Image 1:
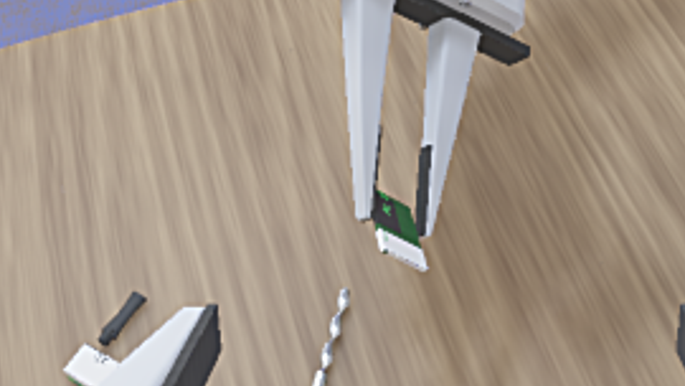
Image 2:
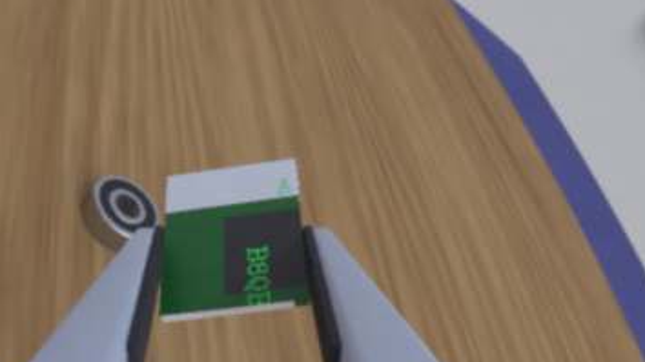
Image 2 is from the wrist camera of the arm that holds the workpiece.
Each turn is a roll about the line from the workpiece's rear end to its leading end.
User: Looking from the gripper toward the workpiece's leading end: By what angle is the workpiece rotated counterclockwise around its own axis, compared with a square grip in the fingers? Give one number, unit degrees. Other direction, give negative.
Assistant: +10

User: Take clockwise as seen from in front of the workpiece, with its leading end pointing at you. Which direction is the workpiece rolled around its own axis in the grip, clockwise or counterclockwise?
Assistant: Clockwise
